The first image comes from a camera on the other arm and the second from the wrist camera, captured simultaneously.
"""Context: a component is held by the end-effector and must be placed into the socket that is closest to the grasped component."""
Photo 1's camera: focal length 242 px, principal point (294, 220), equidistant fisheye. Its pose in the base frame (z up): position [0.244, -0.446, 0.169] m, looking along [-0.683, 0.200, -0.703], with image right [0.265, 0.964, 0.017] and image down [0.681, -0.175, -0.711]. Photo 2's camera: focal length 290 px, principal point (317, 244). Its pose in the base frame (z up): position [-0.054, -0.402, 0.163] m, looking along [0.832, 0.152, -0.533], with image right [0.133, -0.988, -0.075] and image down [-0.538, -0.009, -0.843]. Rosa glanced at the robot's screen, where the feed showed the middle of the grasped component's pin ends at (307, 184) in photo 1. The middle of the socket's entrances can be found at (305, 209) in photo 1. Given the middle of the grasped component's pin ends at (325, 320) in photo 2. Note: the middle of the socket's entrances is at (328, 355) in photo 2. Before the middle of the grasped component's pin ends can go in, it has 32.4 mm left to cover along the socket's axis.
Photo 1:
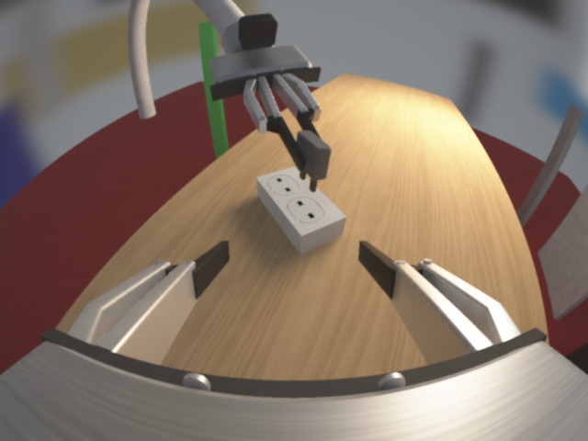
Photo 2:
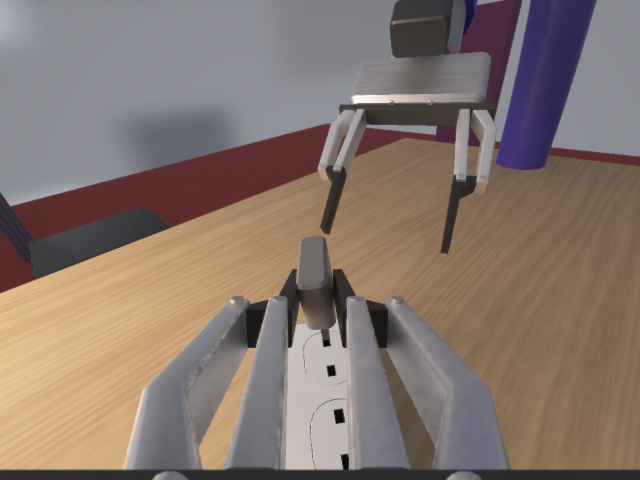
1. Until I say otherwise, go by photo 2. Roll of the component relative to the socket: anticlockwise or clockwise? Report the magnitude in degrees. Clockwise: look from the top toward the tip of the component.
7 degrees clockwise

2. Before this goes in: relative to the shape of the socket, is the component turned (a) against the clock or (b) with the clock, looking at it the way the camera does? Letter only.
b
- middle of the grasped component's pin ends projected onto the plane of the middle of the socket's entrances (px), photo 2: (328, 355)

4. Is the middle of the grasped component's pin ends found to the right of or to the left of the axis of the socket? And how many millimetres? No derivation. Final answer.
0.0 mm
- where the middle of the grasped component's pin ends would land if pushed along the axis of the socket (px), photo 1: (305, 209)
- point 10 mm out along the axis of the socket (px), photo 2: (328, 345)

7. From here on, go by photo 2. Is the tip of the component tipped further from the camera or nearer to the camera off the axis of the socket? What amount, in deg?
1 degree further
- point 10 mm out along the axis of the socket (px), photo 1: (305, 202)
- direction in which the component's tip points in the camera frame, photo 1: [-0.09, 0.75, 0.66]
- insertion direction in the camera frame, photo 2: [0.07, 0.84, 0.53]

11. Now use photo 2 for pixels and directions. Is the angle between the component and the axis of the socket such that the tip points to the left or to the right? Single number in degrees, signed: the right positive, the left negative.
+5

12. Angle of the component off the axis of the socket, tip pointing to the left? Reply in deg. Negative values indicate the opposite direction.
-5
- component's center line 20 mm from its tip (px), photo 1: (309, 166)
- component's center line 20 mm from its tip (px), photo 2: (320, 296)

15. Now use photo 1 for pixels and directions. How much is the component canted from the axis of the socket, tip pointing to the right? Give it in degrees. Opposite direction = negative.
-4

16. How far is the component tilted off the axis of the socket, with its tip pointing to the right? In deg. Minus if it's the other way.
-4
